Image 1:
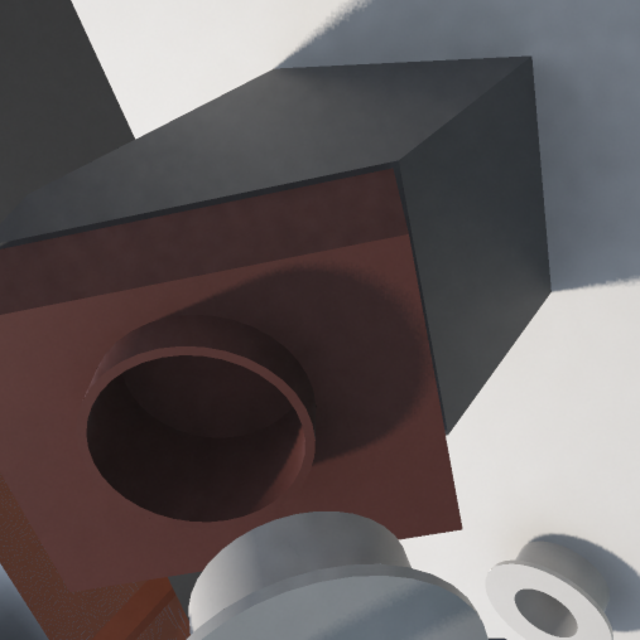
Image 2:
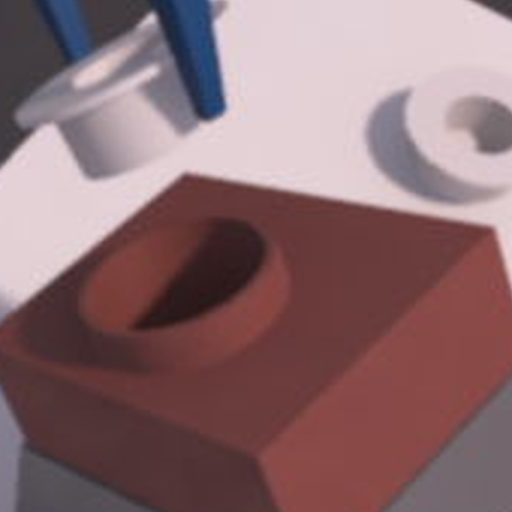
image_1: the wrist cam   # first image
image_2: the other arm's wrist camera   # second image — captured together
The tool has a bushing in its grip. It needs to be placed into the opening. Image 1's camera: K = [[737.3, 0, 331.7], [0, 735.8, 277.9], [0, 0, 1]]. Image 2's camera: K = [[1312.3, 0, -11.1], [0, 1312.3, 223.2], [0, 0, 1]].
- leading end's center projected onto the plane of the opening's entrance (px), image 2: (189,207)
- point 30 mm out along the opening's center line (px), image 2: (124,151)
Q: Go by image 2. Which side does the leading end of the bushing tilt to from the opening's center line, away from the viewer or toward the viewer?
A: toward
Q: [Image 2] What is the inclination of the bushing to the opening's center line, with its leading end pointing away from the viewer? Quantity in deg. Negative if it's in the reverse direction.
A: -11
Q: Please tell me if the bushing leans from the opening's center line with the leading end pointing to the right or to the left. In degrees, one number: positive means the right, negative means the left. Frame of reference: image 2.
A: 6
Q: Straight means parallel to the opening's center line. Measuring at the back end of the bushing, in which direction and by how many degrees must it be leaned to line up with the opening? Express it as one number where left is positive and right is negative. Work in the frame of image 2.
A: -6°
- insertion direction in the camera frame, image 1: [-0.01, -0.48, 0.88]
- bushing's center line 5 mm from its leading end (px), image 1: (308,620)
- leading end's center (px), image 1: (302,595)
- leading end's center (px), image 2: (160,134)
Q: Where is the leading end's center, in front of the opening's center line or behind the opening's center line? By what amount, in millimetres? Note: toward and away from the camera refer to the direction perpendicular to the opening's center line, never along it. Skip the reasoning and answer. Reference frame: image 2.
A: 24.2 mm behind
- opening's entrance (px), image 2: (174,271)
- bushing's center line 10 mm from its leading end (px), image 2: (139,95)
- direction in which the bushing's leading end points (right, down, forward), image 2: [0.49, 0.84, 0.22]
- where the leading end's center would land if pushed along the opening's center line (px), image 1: (304,510)
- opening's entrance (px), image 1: (196,444)
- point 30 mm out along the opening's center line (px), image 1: (166,583)
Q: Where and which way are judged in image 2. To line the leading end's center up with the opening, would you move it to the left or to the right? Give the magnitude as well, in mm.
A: 8.2 mm left
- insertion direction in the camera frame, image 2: [0.39, 0.82, 0.42]
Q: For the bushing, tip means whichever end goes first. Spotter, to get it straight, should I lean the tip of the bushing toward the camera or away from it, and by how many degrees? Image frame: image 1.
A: Toward the camera, 3°
